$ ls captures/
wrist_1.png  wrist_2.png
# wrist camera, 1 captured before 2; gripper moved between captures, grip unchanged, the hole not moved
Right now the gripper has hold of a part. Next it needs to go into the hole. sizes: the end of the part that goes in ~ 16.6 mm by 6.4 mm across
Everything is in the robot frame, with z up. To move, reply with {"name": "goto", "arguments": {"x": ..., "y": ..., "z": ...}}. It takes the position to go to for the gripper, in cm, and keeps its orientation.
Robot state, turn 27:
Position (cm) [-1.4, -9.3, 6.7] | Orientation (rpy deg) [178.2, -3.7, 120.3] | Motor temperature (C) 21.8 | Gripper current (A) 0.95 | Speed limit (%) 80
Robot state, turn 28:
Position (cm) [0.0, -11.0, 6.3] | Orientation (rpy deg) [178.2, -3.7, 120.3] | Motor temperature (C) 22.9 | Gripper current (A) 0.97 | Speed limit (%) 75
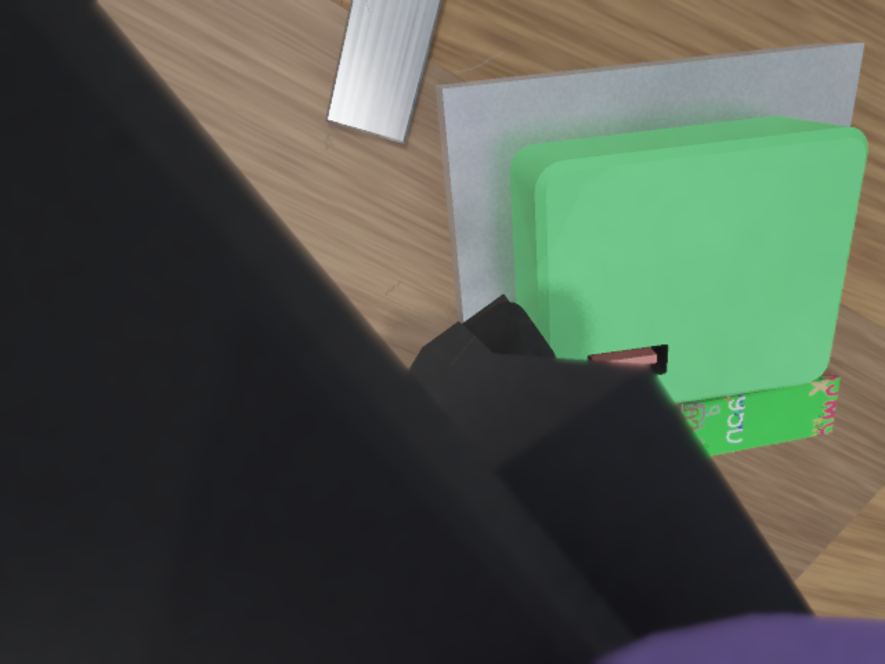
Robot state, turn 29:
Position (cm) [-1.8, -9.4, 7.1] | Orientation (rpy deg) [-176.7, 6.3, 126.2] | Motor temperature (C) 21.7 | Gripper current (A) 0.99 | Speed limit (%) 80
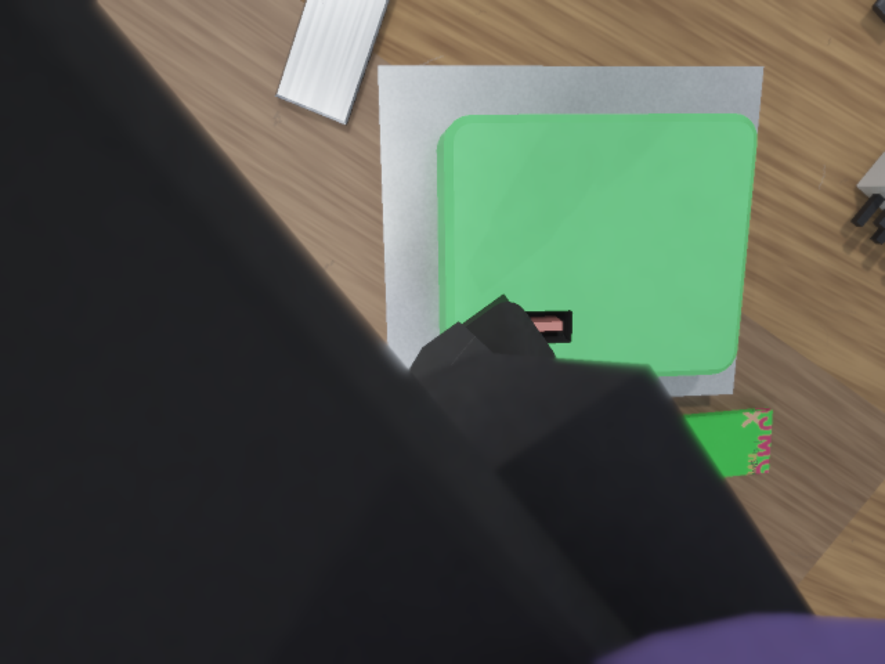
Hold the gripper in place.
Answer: {"name": "goto", "arguments": {"x": -1.8, "y": -9.4, "z": 7.1}}
